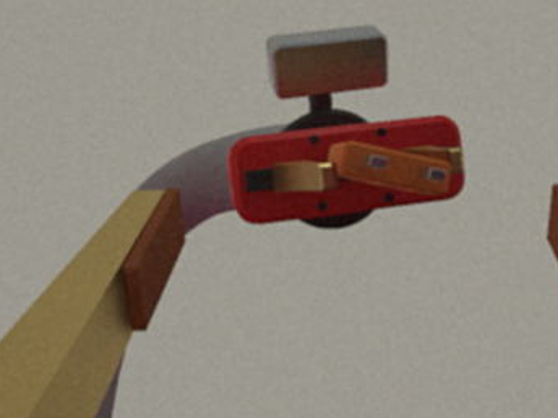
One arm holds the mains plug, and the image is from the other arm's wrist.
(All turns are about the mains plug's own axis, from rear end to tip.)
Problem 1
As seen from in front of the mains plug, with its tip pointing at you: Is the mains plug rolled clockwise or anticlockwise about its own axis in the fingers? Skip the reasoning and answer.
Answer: Clockwise
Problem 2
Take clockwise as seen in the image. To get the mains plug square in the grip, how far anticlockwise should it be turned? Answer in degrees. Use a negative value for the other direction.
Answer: +19
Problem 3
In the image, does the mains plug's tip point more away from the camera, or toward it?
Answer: Toward
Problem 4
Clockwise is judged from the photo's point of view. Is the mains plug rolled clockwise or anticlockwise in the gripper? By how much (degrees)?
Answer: Clockwise, 19°
